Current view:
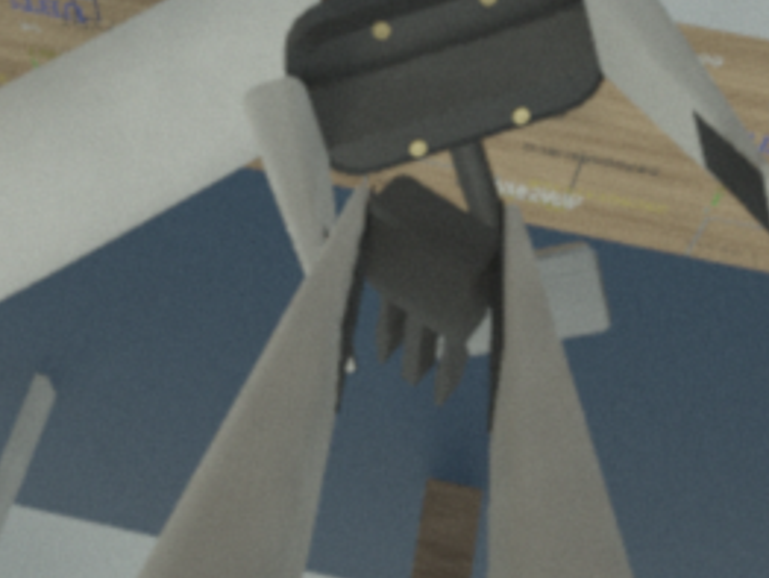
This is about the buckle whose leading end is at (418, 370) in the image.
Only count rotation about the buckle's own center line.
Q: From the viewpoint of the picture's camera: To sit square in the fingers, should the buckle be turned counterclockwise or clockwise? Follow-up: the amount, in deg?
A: counterclockwise, 31°

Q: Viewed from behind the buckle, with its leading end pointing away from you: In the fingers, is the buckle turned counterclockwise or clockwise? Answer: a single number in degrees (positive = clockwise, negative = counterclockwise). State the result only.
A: 31

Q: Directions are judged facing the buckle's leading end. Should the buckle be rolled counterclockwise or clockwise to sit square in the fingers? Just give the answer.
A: clockwise

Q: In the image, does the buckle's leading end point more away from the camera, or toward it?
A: away
